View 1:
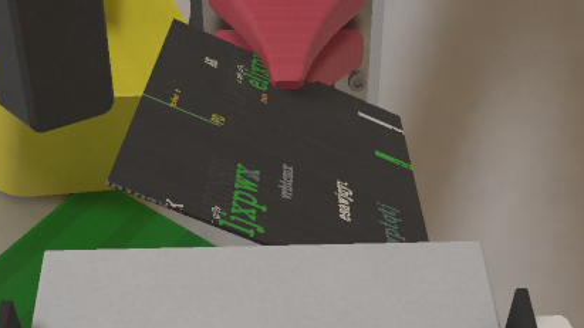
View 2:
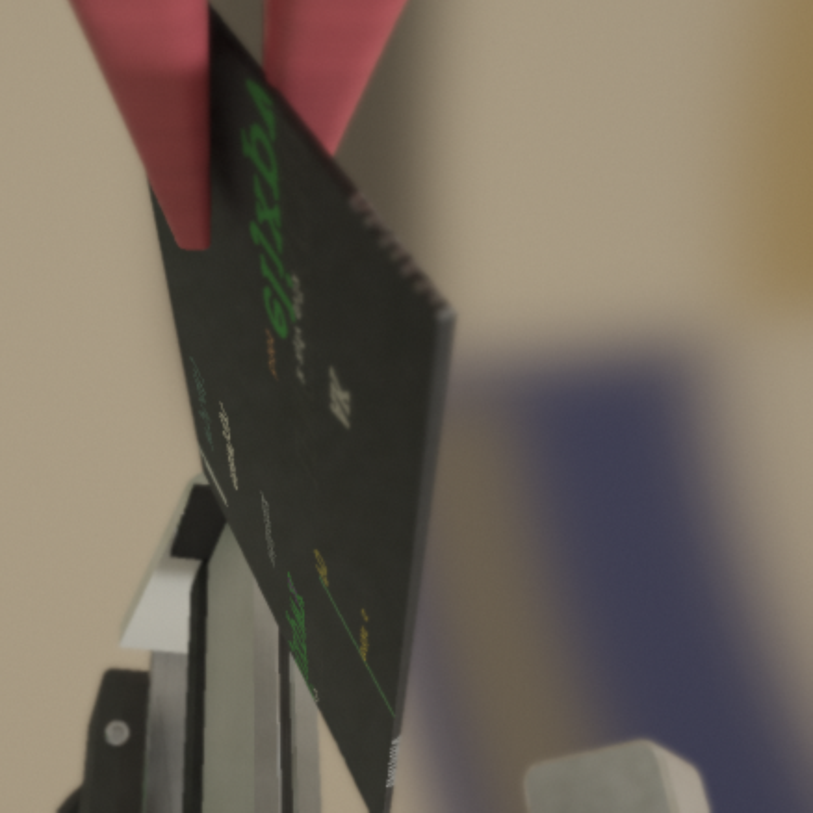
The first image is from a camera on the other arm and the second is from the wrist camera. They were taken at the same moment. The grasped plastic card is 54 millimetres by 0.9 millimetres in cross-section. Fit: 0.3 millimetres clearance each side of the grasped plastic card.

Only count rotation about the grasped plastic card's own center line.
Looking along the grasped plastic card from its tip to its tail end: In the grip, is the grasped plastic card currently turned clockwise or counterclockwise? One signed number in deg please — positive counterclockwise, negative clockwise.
-23
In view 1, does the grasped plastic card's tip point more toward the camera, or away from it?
Toward
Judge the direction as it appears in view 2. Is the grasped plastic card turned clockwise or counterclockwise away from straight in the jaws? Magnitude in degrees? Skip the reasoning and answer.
Counterclockwise, 23 degrees
